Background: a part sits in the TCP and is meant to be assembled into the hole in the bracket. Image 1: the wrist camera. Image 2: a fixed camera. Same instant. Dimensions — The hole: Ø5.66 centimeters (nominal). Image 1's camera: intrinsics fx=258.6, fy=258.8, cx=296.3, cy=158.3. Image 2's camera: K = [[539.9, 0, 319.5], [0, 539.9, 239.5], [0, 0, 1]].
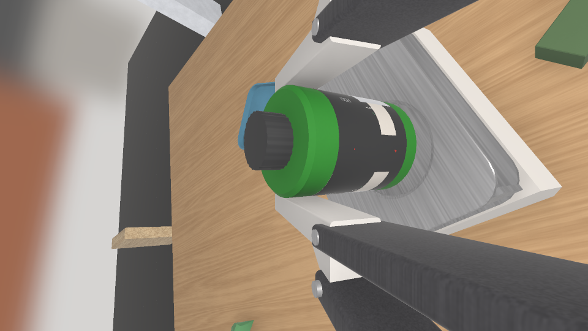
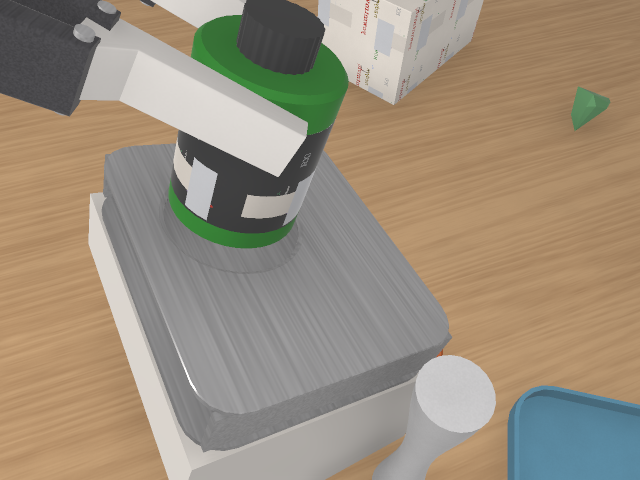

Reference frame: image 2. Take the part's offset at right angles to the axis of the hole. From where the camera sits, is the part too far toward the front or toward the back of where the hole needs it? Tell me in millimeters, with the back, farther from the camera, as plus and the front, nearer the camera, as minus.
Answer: -2 mm

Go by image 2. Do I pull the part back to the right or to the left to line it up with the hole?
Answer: right
